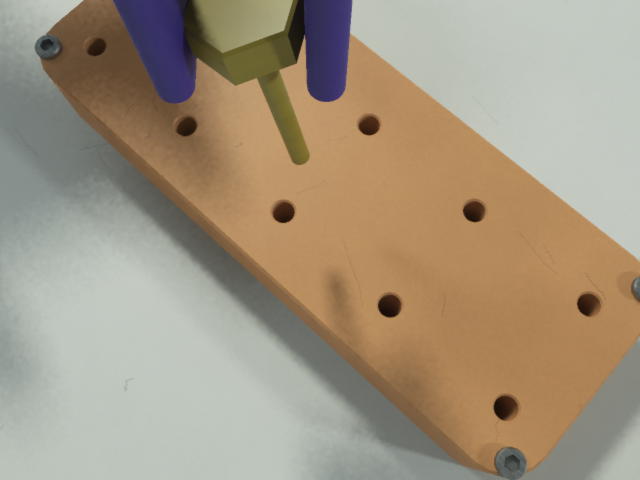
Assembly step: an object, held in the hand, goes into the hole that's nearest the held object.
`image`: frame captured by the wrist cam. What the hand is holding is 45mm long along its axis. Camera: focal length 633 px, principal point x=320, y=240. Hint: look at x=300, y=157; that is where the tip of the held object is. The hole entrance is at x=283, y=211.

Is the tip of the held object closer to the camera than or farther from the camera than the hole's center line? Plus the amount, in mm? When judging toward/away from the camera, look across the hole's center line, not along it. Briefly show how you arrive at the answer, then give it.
Lower end at x=300, y=157, hole at x=283, y=211
Gap along the axis ≈ 25.0 mm
Pushed straight in, it lands at x=303, y=199
Its miss has a component of 10.3 px farther from the camera
Scale that way ≈ 3.87 px/mm
Offset = 10.3 / 3.87 = 2.7 mm
So: 2.7 mm farther

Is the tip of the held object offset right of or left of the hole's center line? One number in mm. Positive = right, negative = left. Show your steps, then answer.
Lower end at x=300, y=157, hole at x=283, y=211
Gap along the axis ≈ 25.0 mm
Pushed straight in, it lands at x=303, y=199
Its miss has a component of 21.3 px right
Scale that way ≈ 4.11 px/mm
Offset = 21.3 / 4.11 = 5.2 mm
So: 5.2

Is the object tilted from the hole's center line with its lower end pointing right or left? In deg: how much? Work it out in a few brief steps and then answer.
Lower end at x=300, y=157
30 mm back along its center line: x=265, y=67
If it were straight, that would be at x=295, y=81
The difference has a component of 28.5 px left
At about 6.17 px/mm, that's 28.5 / 6.17 = 4.6 mm
Its top leans asin(4.6 / 30) = 9° that way, so its lower end points right
So: 9° right

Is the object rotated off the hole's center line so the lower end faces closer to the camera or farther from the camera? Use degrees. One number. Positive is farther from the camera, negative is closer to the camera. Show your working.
Lower end at x=300, y=157
30 mm back along its center line: x=265, y=67
If it were straight, that would be at x=295, y=81
The difference has a component of 19.1 px farther from the camera
At about 5.46 px/mm, that's 19.1 / 5.46 = 3.5 mm
Its top leans asin(3.5 / 30) = 7° that way, so its lower end points closer to the camera
So: -7

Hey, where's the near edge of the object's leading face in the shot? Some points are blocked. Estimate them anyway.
x=301, y=165

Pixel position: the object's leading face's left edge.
x=291, y=159

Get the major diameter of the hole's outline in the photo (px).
23

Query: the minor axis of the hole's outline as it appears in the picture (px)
21

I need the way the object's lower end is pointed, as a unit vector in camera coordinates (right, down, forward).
[0.16, 0.37, 0.91]

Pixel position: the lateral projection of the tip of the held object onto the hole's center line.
x=276, y=171
